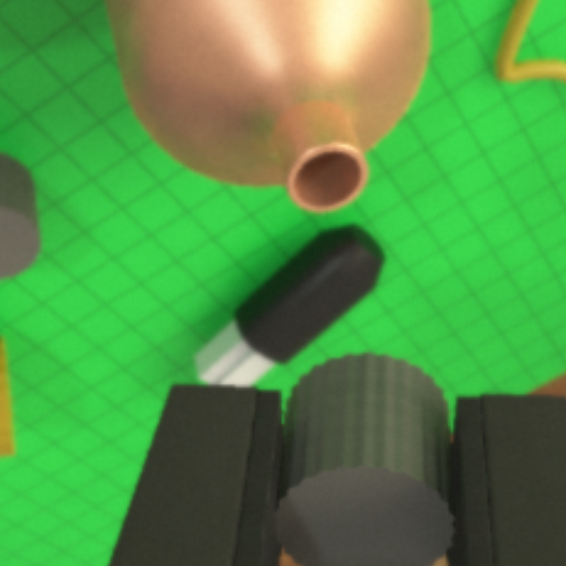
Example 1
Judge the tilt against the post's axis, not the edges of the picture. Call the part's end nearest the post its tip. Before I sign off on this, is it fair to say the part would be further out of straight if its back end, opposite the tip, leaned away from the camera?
No

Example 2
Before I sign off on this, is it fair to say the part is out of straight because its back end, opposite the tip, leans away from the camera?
No

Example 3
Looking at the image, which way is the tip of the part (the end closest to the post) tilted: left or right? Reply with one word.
right

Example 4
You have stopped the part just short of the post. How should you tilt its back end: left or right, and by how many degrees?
Right, 14°

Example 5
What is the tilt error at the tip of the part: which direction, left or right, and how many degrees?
Right, 14°

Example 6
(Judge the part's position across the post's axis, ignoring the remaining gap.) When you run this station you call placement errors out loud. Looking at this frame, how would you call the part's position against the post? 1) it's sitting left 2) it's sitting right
1

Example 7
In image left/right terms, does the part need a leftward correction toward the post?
No

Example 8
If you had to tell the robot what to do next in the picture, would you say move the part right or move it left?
I'd say move it right.
